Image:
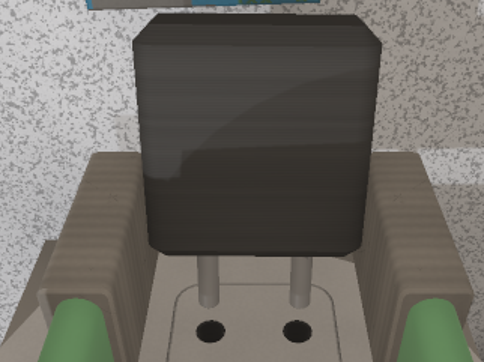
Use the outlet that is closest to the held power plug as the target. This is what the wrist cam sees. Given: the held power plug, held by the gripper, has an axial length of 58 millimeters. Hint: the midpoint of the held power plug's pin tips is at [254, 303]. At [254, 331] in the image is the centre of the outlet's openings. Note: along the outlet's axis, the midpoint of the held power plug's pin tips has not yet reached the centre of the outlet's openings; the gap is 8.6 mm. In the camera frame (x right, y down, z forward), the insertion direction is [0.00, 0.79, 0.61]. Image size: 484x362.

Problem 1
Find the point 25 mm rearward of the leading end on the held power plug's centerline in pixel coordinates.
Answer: [255, 196]

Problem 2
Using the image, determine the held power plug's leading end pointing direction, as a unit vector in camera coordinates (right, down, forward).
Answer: [-0.01, 0.89, 0.45]

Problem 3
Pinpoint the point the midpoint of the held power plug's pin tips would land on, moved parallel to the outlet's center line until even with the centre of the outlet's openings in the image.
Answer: [254, 330]

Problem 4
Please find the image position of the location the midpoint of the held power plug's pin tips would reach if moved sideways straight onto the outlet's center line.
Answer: [254, 304]

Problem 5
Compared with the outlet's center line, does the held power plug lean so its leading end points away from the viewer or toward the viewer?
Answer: toward

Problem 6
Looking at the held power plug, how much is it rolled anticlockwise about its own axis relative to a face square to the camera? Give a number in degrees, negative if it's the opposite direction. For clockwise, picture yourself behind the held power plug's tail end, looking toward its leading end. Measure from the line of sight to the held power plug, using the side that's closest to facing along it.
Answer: 0
